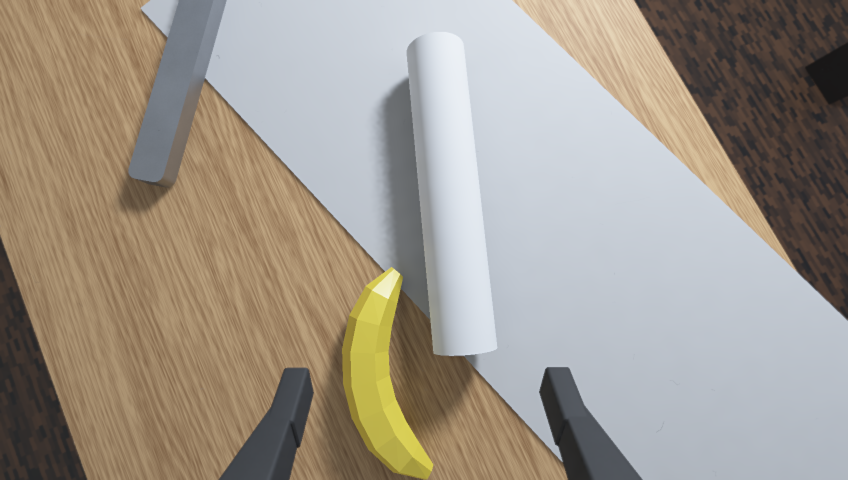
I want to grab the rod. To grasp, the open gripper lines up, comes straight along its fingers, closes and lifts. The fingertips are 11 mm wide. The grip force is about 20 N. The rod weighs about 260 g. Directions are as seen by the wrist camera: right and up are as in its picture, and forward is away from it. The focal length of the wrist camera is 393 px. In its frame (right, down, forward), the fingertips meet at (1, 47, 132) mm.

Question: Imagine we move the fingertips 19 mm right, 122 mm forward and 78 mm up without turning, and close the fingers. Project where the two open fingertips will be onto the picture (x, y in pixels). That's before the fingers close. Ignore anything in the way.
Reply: (394, 191) and (514, 192)

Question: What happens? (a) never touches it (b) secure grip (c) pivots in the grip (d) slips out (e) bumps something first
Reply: d
